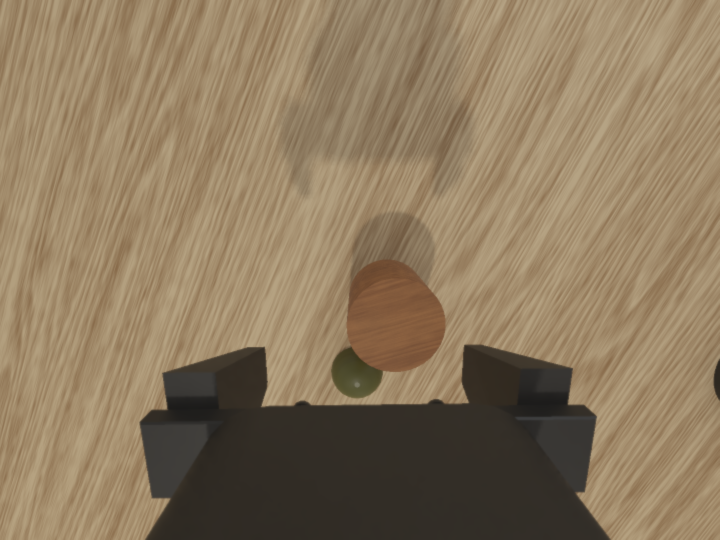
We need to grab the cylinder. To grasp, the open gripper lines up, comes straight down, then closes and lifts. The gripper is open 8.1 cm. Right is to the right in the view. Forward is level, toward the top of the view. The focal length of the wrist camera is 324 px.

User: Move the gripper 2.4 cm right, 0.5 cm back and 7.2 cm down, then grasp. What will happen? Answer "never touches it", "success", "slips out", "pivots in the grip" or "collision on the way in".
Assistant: success

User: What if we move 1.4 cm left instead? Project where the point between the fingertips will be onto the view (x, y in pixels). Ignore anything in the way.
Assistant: (329, 365)

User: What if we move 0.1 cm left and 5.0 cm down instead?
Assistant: (361, 321)

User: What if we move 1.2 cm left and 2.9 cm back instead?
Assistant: (337, 427)
